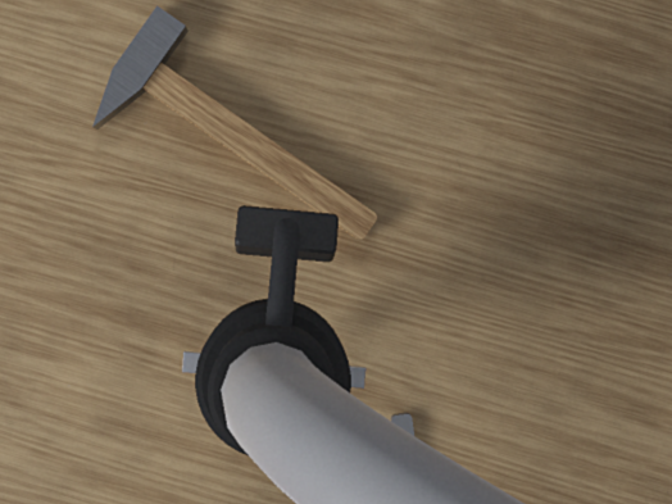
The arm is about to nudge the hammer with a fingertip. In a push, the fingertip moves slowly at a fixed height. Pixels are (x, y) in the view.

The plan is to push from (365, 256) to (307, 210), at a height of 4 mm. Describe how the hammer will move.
It slides along with almost no turn.
